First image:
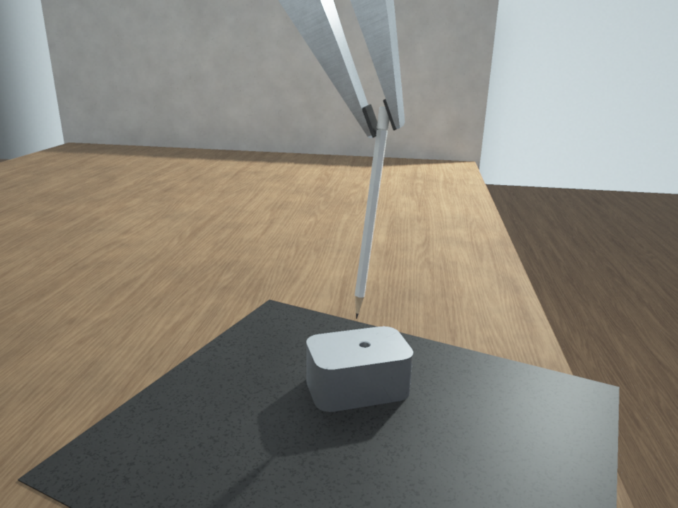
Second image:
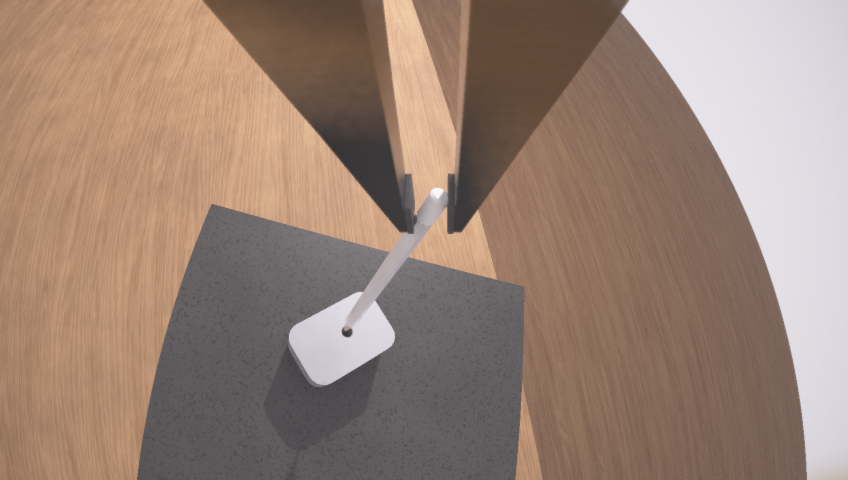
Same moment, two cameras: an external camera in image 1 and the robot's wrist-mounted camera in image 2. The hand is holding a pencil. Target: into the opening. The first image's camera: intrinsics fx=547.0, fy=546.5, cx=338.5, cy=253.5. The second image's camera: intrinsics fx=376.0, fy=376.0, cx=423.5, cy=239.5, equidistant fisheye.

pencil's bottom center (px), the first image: (356, 318)
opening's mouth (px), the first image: (364, 344)
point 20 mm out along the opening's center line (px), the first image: (365, 320)
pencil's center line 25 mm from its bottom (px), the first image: (361, 285)
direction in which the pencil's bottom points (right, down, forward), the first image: [-0.12, 0.96, 0.27]
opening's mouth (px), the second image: (347, 331)
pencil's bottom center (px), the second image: (344, 331)
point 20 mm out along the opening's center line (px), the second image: (352, 326)
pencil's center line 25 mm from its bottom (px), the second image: (353, 318)
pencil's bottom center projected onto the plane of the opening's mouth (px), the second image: (339, 337)
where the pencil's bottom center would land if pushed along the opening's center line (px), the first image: (355, 345)
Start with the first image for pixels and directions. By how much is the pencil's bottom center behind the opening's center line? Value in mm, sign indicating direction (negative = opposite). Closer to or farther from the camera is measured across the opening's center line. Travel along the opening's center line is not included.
-2.8
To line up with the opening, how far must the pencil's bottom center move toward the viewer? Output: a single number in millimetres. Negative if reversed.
-2.8
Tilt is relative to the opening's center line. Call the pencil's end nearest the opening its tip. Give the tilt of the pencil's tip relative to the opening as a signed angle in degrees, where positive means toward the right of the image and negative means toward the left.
-5°
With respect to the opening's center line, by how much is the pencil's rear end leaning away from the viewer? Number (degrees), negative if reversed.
6
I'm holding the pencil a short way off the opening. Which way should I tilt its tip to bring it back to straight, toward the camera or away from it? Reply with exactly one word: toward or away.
away
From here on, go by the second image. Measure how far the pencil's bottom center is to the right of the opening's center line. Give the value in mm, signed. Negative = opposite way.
-5.5
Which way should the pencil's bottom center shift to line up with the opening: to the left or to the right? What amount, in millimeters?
5.5 mm right
